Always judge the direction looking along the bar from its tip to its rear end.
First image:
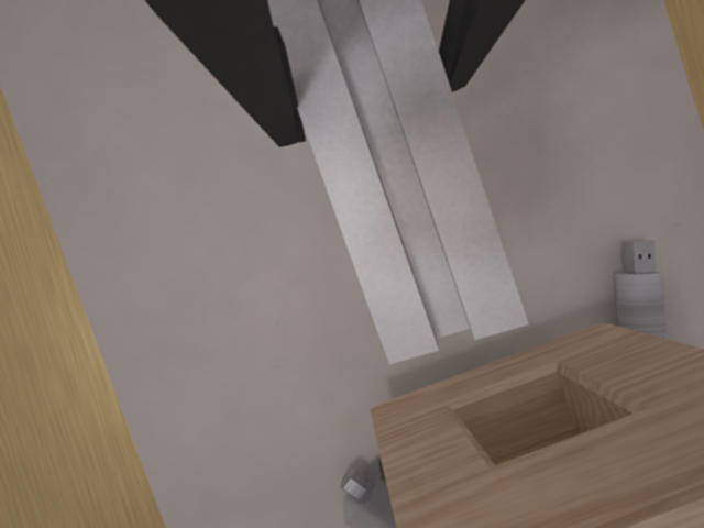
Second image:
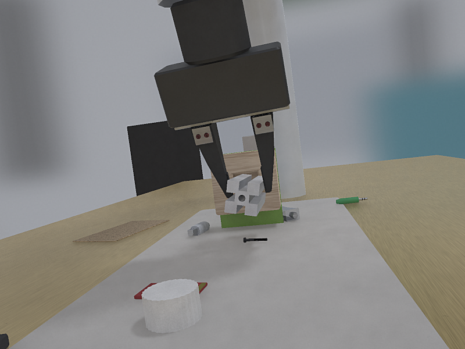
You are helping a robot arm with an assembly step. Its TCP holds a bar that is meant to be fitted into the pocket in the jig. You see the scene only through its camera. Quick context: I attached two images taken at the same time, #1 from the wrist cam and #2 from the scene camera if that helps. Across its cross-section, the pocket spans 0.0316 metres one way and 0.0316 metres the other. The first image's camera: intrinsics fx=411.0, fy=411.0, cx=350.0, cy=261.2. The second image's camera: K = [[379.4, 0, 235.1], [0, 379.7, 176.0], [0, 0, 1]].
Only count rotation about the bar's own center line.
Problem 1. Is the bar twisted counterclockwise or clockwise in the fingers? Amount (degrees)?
counterclockwise, 15.6 degrees
